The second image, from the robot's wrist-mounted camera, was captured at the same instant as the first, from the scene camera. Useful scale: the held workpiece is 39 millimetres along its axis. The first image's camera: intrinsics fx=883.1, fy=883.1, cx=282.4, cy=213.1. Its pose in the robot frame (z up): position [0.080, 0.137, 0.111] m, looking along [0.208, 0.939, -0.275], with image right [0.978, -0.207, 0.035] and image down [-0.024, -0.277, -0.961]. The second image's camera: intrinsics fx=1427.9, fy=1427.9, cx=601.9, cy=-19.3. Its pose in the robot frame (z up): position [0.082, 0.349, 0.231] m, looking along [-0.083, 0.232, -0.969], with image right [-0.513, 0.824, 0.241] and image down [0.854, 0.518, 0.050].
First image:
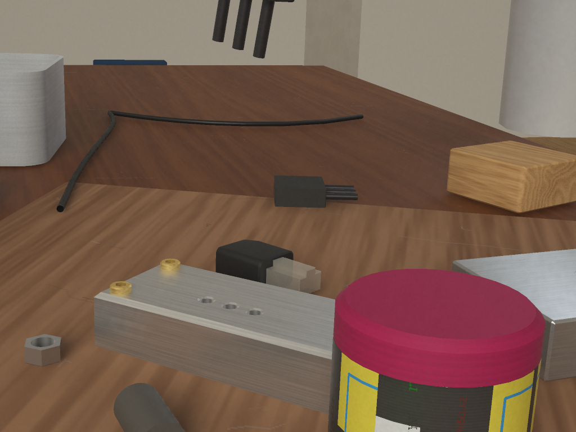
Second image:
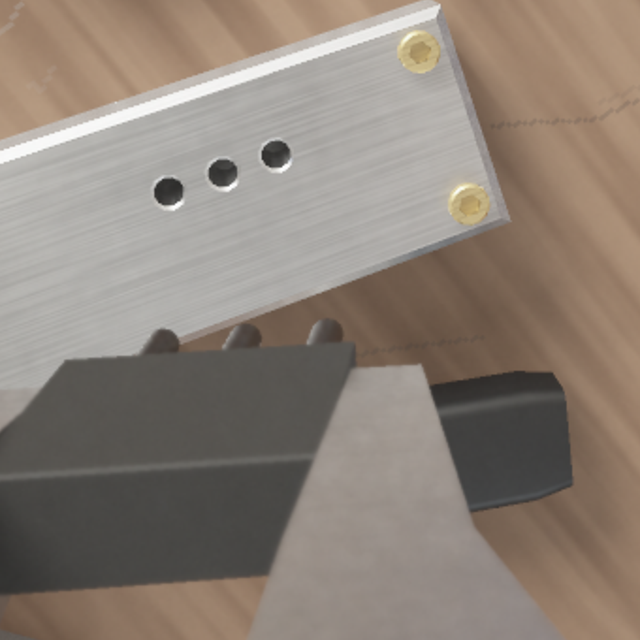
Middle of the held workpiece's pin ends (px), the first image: (237, 48)
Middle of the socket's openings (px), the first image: (230, 305)
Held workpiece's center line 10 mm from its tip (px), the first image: (244, 10)
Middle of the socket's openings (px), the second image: (222, 173)
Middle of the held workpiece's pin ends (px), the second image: (245, 338)
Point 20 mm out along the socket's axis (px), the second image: (220, 200)
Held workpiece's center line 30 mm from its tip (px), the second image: (177, 471)
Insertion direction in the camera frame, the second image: [-0.24, -0.05, 0.97]
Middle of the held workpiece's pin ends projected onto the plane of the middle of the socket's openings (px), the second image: (246, 197)
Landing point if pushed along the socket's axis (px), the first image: (232, 299)
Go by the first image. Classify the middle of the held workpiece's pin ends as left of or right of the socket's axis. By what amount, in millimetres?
Right, 0.6 mm
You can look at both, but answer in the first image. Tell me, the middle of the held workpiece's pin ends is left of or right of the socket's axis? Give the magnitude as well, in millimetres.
Right, 0.6 mm
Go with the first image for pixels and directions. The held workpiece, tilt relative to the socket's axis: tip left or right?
Left
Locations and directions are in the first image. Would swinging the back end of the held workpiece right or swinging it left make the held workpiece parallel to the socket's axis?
Left
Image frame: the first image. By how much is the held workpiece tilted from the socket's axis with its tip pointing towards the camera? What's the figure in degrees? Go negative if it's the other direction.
-5.8
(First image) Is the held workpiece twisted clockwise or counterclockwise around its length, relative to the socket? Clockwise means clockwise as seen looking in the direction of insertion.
Clockwise
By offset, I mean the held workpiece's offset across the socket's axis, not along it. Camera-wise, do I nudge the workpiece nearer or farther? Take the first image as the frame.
nearer
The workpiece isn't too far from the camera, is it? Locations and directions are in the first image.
Yes, it is.
